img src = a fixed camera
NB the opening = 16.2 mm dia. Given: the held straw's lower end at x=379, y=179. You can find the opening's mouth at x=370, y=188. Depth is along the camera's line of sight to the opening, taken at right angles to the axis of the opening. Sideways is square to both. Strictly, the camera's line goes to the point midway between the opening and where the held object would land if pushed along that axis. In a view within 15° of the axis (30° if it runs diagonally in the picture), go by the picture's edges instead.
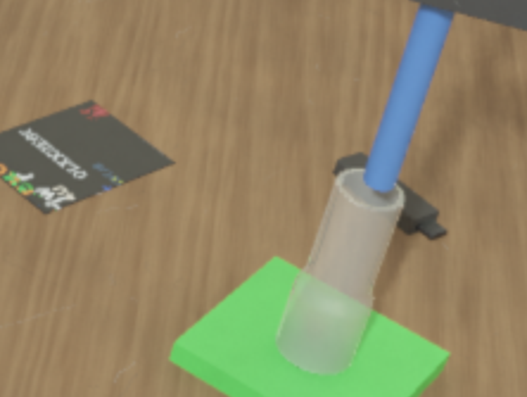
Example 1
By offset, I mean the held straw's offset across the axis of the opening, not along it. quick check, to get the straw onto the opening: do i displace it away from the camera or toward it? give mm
away from the camera, 15.0 mm

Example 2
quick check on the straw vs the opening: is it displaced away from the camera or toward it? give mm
toward the camera, 15.0 mm
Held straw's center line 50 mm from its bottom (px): x=430, y=30
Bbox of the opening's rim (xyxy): [341, 171, 399, 206]
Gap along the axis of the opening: 12.9 mm

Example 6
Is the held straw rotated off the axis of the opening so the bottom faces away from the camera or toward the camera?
Away

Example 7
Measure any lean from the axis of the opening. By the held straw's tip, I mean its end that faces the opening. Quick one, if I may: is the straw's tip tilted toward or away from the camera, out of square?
Away
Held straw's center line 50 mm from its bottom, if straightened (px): x=436, y=19
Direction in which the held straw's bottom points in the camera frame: [-0.10, 0.75, 0.65]
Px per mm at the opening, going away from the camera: 1.9
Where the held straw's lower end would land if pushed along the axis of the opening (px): x=365, y=218
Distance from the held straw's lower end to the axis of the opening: 15.0 mm
